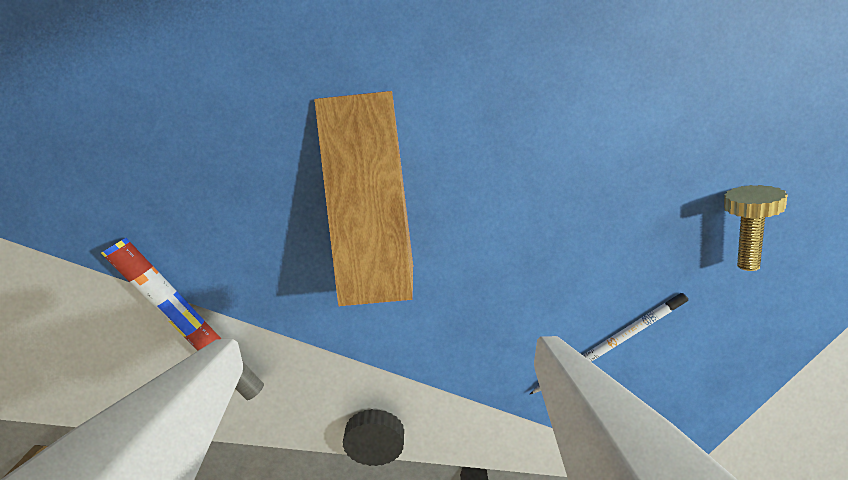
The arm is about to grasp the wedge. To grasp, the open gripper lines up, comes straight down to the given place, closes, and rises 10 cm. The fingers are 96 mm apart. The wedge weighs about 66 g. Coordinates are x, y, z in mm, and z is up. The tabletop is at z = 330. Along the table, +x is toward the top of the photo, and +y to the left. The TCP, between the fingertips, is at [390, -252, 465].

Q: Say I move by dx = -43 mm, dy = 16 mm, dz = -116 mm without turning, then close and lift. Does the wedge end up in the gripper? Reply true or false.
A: true

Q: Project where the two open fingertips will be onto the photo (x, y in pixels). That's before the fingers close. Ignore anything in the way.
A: [302, 283] and [454, 282]
